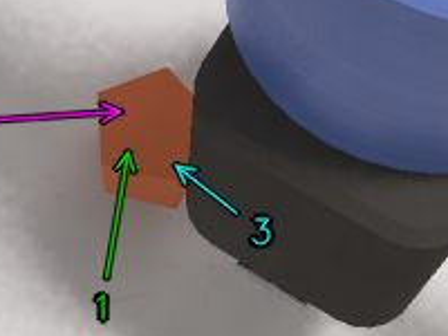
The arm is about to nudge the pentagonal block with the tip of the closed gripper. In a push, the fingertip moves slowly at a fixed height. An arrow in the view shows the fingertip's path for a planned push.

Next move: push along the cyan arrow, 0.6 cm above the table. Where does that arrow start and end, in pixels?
From (236, 213) to (176, 166)

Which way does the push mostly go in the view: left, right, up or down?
left

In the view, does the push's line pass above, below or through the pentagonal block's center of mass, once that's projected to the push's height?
Through it

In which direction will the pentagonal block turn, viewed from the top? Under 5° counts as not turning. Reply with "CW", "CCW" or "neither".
neither
